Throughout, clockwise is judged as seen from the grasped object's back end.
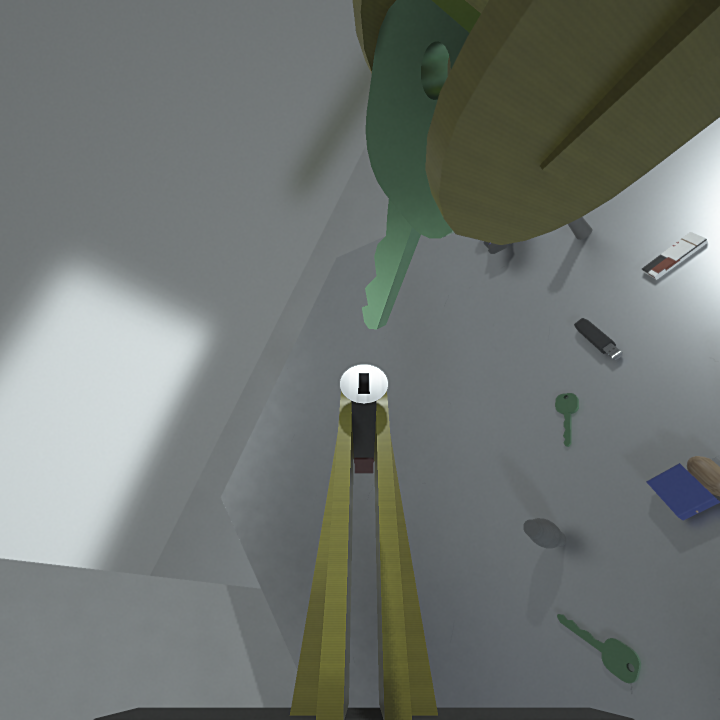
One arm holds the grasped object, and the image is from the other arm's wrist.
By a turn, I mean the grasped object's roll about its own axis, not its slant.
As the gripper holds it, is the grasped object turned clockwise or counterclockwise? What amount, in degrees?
Counterclockwise, 15°
